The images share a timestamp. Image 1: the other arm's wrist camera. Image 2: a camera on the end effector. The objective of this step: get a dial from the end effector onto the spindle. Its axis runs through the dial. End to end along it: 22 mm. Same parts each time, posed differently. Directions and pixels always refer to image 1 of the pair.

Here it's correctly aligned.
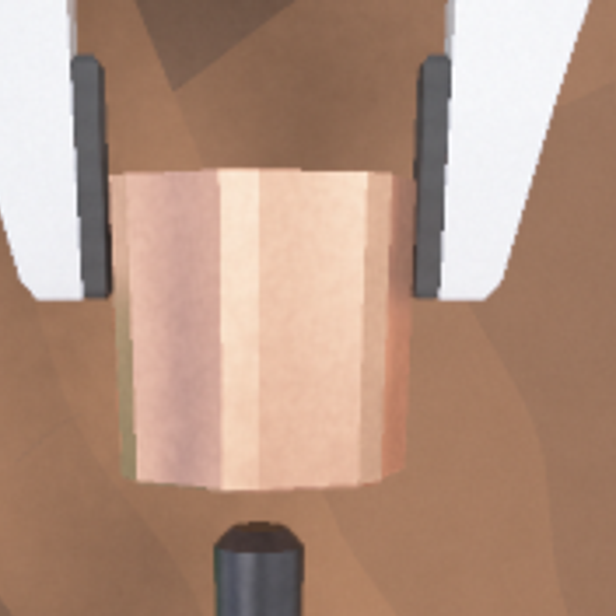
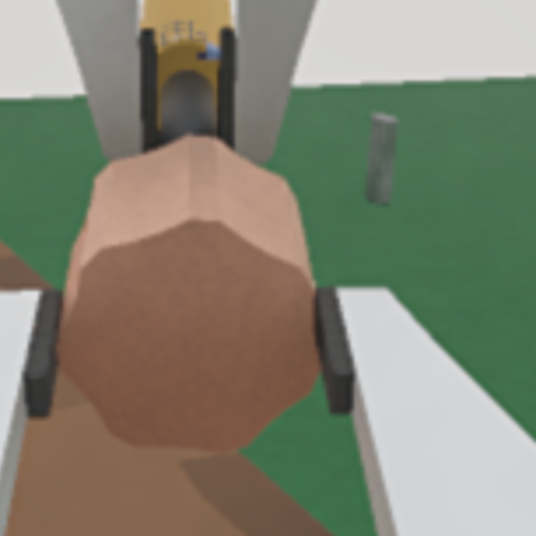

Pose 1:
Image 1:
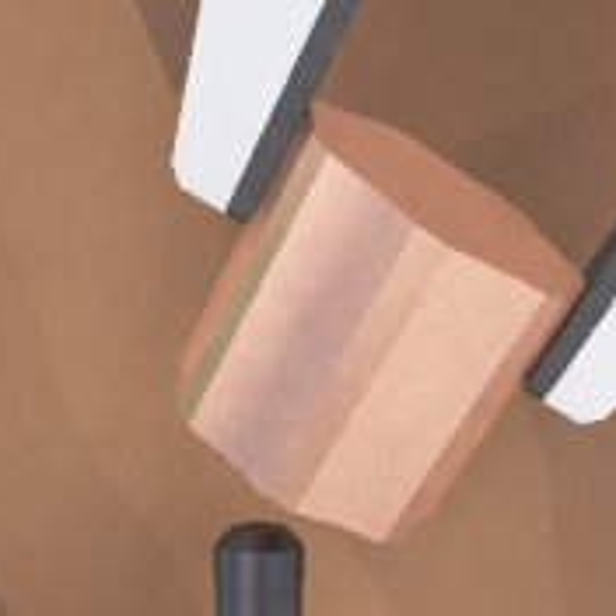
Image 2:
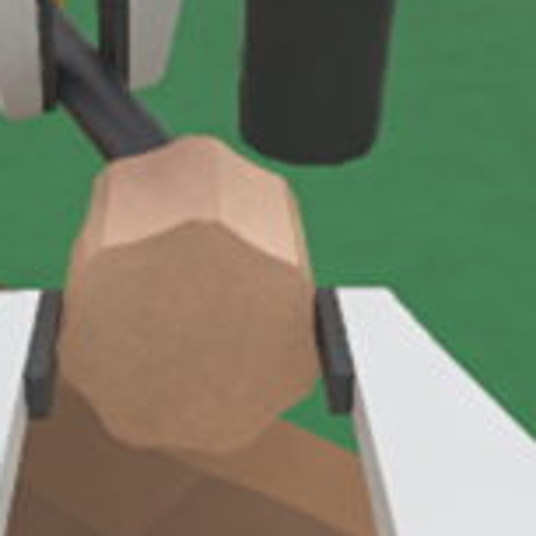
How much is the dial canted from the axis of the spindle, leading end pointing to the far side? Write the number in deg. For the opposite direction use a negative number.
+18.6

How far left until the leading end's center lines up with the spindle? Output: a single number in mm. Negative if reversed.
+3.6

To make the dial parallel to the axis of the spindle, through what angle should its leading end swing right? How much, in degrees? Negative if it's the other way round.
+28.0
